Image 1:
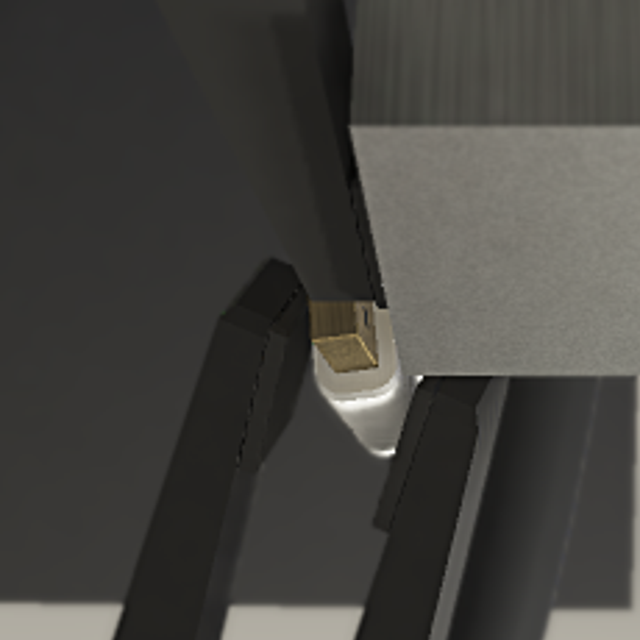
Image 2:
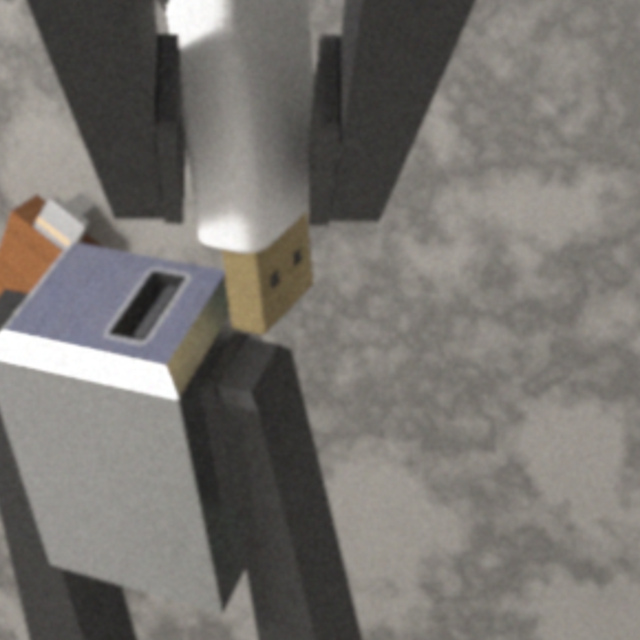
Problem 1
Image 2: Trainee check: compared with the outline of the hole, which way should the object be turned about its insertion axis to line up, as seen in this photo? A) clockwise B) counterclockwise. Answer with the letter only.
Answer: B
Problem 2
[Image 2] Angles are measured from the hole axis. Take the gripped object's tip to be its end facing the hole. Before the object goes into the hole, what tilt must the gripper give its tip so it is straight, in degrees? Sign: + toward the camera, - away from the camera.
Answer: -9°
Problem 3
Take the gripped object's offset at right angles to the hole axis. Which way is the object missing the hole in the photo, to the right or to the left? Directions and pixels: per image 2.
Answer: It's missing it to the right.
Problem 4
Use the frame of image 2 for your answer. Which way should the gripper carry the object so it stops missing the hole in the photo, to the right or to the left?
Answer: It should carry it to the left.
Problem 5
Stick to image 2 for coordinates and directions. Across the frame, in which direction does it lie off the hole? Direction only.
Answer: right
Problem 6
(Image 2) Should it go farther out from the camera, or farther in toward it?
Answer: Farther out from the camera, 8 mm.
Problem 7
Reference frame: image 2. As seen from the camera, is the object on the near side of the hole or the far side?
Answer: near
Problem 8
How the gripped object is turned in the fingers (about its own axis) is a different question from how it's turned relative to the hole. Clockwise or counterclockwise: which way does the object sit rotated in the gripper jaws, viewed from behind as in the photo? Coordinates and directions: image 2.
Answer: Clockwise
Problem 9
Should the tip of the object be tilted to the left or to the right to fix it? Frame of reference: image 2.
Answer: The tip should be tilted to the right.
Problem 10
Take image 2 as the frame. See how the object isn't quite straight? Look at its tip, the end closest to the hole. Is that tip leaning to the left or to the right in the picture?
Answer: Left
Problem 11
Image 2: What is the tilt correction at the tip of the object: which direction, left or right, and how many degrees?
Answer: Right, 2°
